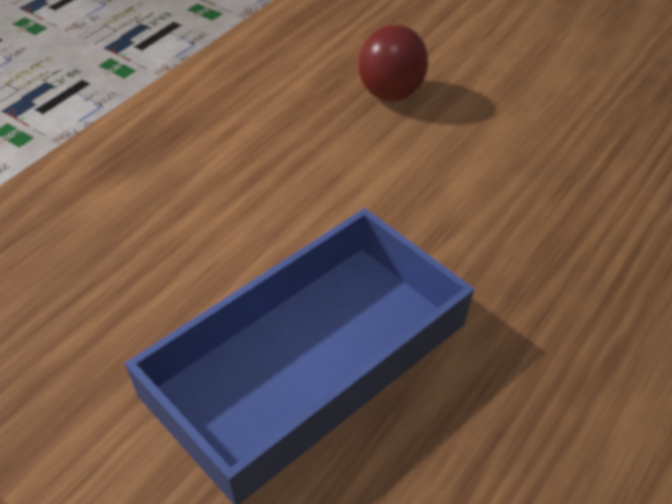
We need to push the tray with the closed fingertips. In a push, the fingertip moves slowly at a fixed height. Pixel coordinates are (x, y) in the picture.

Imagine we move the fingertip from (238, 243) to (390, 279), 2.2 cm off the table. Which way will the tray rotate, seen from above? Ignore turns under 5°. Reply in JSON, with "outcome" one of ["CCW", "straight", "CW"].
{"outcome": "CW"}
